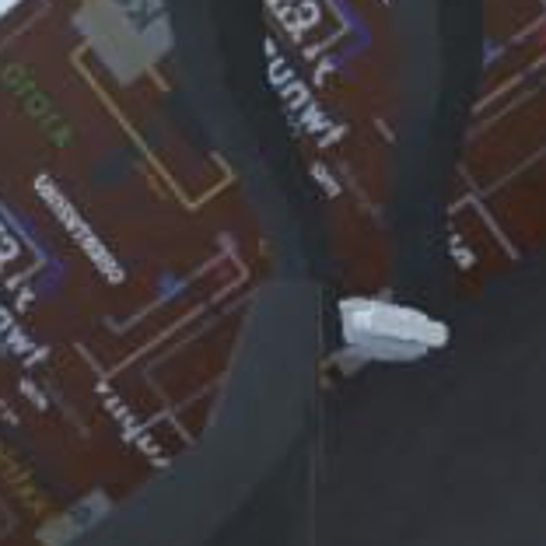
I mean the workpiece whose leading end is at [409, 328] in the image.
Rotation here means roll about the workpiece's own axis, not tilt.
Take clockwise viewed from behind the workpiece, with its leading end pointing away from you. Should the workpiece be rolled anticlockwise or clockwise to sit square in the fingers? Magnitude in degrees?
Clockwise, 17°

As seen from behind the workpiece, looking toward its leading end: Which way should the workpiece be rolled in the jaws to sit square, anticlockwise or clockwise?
Clockwise

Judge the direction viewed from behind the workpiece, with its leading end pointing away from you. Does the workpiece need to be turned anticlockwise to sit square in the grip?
No

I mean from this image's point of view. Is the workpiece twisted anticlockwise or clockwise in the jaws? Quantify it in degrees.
Clockwise, 17°
